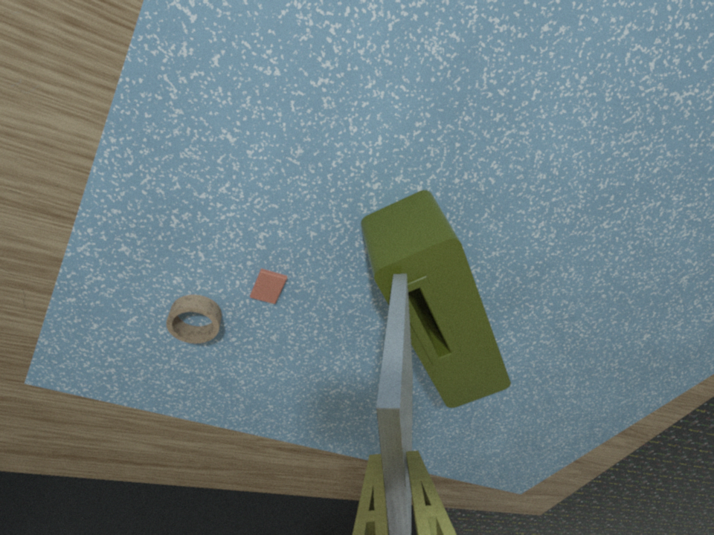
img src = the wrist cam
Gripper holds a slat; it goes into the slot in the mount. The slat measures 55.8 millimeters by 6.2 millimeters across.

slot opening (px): [430, 326]
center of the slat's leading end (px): [403, 325]
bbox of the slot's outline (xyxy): [406, 288, 451, 358]
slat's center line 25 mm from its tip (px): [402, 354]
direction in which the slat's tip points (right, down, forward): [0.13, -0.37, 0.92]
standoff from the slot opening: 0.0098 m
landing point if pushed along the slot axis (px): [399, 312]
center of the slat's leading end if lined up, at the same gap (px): [435, 339]
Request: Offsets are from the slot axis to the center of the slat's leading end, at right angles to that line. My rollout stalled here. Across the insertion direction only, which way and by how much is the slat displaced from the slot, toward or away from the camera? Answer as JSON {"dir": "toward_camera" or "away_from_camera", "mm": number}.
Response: {"dir": "toward_camera", "mm": 17.1}
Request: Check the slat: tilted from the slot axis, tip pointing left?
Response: no
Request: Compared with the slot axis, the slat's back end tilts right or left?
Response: left
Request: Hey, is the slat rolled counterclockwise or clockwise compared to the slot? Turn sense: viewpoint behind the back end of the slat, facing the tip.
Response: clockwise
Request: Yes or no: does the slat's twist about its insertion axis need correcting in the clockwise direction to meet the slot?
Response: No
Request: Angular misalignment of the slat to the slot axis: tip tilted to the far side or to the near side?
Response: far side
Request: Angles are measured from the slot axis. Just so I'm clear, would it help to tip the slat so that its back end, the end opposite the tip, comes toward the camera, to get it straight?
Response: No
